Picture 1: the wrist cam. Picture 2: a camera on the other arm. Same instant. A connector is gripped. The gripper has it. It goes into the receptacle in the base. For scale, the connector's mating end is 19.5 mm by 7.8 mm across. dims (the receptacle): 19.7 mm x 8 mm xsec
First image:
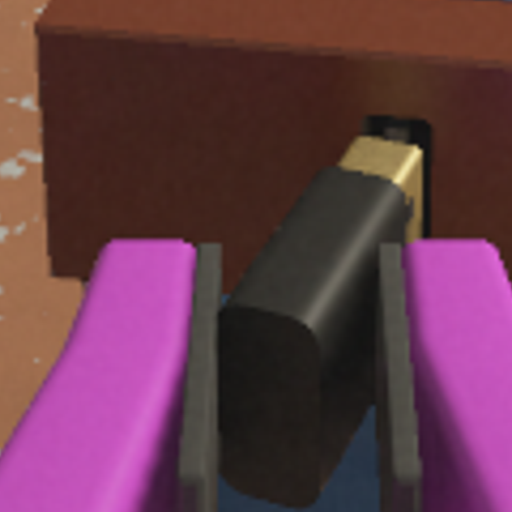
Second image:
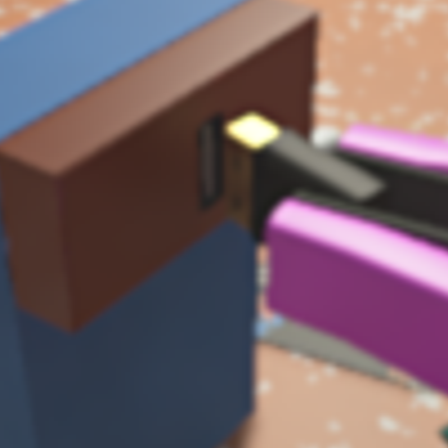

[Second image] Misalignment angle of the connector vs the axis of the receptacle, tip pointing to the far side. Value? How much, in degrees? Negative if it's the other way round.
10
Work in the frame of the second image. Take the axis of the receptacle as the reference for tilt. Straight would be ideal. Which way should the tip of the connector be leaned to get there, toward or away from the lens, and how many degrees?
Toward the lens, 10°
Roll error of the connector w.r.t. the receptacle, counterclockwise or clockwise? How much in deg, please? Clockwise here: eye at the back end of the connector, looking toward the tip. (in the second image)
0°
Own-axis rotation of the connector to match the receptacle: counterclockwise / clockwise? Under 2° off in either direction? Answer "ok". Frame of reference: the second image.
ok
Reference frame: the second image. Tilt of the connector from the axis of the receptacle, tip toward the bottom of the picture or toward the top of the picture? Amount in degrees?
Up, 7°
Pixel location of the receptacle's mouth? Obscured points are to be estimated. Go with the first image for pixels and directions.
(395, 193)
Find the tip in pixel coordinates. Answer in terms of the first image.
(387, 218)
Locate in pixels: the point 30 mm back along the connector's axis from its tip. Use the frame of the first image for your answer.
(282, 384)
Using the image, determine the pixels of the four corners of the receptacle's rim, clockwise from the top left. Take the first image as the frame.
(360, 113), (433, 119), (428, 272), (358, 265)
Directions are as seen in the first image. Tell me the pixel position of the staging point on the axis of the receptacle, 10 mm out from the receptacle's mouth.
(383, 244)
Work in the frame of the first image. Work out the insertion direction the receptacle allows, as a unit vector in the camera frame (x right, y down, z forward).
[0.17, -0.36, 0.92]
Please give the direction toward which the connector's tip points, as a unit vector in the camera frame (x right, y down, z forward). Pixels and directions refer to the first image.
[0.37, -0.34, 0.86]
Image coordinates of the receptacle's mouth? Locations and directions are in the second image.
(211, 162)
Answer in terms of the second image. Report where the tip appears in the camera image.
(239, 168)
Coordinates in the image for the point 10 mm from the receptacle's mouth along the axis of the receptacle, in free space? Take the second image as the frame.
(253, 179)
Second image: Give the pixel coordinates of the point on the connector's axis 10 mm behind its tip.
(275, 190)
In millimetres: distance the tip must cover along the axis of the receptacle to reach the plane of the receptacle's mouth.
6.9 mm
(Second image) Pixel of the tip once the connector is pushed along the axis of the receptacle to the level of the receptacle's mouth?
(211, 157)
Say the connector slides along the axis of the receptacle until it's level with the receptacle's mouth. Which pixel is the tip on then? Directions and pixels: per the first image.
(395, 184)
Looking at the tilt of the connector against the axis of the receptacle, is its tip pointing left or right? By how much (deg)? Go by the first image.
Right, 12°
